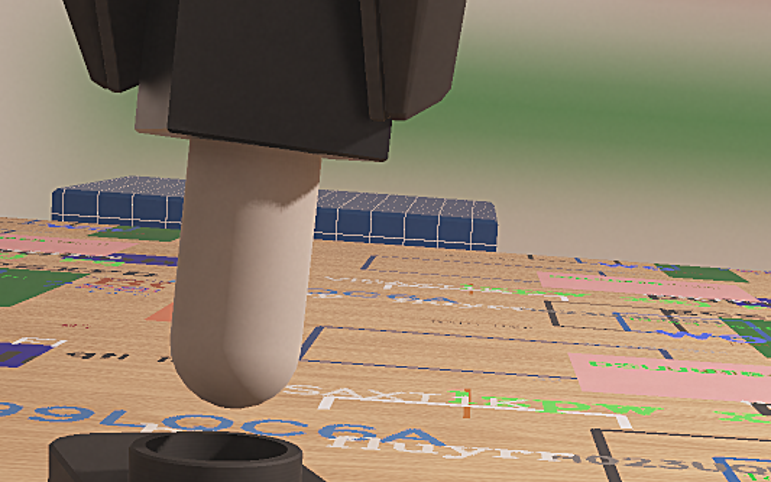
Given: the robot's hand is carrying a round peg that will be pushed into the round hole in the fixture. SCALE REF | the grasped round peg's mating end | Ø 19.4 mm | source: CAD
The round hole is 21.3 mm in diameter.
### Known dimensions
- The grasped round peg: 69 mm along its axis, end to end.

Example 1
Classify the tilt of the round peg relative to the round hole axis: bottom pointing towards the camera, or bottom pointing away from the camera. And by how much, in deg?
Towards, 3 degrees

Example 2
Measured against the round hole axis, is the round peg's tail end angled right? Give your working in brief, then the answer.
Bottom at (229, 406)
50 mm back along its center line: (264, 73)
If it were straight, that would be at (242, 70)
The difference has a component of 22.0 px right
At about 6.94 px/mm, that's 22.0 / 6.94 = 3.2 mm
Its tail end leans asin(3.2 / 50) = 4° that way, so its bottom points left
So: Yes

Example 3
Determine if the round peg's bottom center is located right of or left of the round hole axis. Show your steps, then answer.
Bottom at (229, 406), round hole at (217, 446)
Gap along the axis ≈ 6.2 mm
Pushed straight in, it lands at (227, 447)
Its miss has a component of 10.7 px right
Scale that way ≈ 6.72 px/mm
Offset = 10.7 / 6.72 = 1.6 mm
So: Right
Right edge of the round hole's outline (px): (287, 449)
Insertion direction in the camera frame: [-0.07, 0.98, 0.18]
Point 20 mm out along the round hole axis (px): (222, 315)
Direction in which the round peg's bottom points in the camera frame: [-0.13, 0.98, 0.12]
